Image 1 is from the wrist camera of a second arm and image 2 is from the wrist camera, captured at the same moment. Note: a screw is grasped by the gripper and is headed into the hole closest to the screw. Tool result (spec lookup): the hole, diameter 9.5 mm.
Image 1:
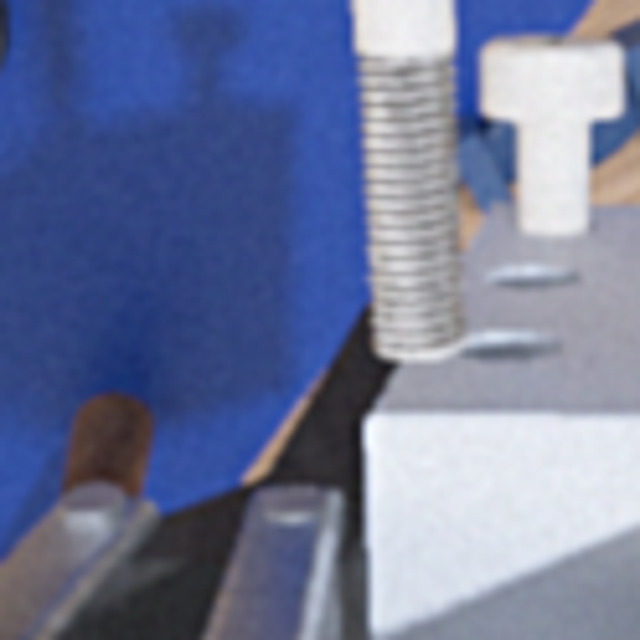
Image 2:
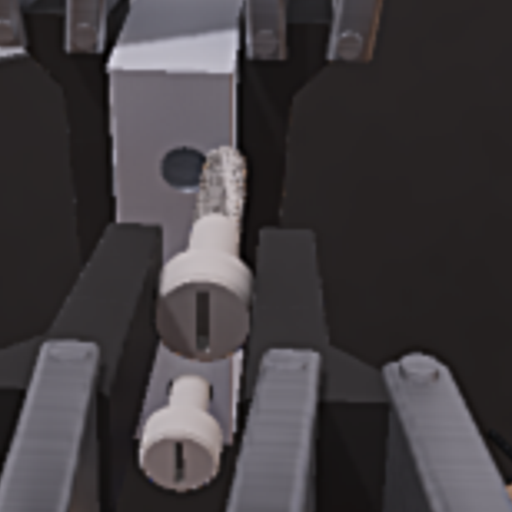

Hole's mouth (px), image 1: x=507, y=346
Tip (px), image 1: x=421, y=345
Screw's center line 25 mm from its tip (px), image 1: x=406, y=53
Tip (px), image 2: x=225, y=166
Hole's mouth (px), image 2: x=186, y=169
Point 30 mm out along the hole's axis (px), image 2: x=165, y=262
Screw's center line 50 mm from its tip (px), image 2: x=203, y=317
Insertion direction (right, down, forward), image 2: [0.06, -0.51, 0.86]
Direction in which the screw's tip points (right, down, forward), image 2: [0.04, -0.45, 0.89]
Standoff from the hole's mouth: 0.4 mm
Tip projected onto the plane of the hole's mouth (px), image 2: x=225, y=165
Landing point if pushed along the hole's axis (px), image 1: x=421, y=349
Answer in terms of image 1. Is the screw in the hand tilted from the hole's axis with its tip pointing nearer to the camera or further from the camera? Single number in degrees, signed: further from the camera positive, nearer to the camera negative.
4
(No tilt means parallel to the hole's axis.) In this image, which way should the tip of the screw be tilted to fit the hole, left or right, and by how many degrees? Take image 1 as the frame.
Left, 2 degrees
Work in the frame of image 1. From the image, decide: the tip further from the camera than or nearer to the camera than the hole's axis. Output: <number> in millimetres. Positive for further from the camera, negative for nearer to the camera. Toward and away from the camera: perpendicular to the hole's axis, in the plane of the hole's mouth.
-0.3
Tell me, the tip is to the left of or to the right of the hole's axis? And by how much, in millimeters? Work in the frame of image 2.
Right, 6.9 mm
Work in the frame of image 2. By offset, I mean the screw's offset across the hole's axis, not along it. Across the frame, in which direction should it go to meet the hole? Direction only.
left
